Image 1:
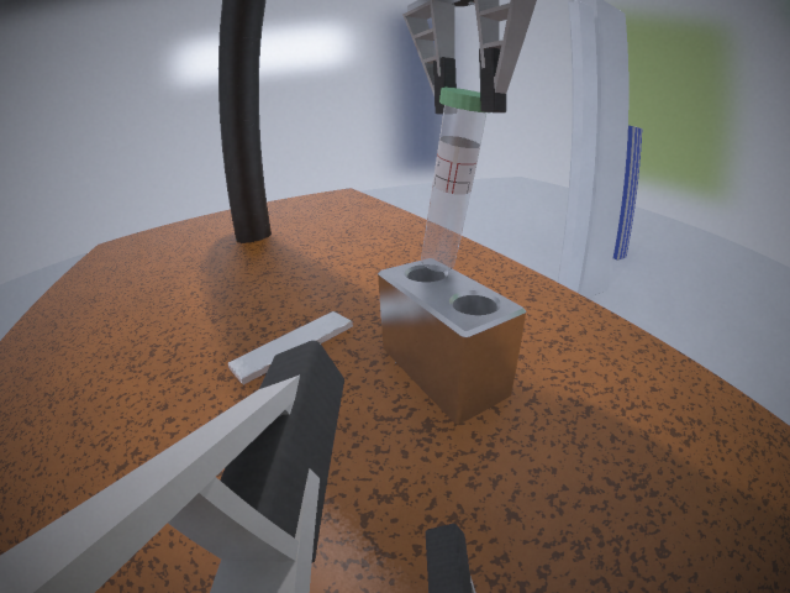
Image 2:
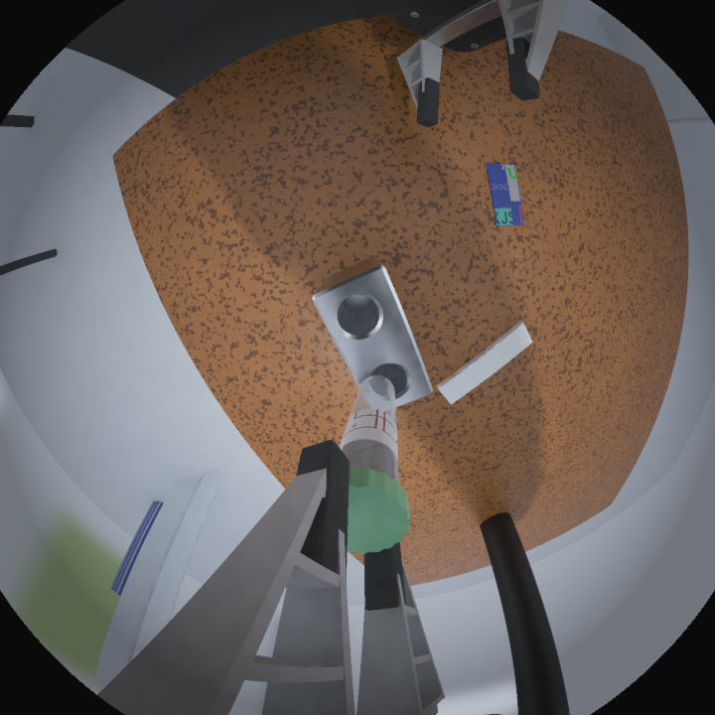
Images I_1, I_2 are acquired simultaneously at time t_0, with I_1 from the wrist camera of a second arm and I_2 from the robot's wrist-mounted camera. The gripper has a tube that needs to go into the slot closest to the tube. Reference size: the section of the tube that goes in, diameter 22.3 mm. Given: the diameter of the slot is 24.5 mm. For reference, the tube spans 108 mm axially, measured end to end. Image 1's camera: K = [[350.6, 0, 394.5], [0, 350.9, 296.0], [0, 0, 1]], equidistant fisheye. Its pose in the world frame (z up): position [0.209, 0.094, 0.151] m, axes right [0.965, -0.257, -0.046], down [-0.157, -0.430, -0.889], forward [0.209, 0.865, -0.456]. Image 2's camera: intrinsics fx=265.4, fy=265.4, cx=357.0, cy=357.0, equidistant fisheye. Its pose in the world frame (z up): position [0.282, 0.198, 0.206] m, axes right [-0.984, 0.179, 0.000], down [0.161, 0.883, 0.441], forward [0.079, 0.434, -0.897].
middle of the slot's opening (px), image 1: (426, 272)
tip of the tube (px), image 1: (437, 262)
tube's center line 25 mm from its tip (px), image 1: (444, 229)
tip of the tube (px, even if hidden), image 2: (376, 391)
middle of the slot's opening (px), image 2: (389, 382)
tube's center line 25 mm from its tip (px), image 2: (374, 407)
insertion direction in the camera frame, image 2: [0.00, -0.44, 0.90]
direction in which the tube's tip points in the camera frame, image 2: [0.11, -0.20, 0.97]
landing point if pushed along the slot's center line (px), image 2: (376, 387)
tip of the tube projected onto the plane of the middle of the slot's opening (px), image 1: (437, 269)
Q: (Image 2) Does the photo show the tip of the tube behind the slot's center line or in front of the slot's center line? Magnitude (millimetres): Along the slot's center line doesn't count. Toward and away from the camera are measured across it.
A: 2.2 mm behind
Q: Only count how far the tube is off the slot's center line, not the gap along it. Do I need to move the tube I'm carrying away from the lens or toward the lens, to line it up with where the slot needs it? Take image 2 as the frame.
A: I need to move it toward the lens.
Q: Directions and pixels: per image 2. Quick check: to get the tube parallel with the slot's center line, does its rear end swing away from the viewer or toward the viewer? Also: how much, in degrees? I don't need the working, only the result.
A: 15.3° away
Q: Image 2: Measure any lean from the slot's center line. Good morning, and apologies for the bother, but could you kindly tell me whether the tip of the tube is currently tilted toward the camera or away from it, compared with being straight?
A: Away
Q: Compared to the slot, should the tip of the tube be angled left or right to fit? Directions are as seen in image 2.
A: Left.
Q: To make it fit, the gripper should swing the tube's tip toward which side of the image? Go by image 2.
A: Left
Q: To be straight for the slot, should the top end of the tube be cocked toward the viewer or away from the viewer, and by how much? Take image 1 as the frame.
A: Away from the viewer, 13.1°
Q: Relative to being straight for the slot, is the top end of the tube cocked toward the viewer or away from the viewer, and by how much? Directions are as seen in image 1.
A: Toward the viewer, 13.1°
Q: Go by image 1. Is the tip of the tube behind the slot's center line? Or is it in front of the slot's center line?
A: behind
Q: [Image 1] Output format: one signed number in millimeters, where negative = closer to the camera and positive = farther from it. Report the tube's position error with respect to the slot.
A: 5.0
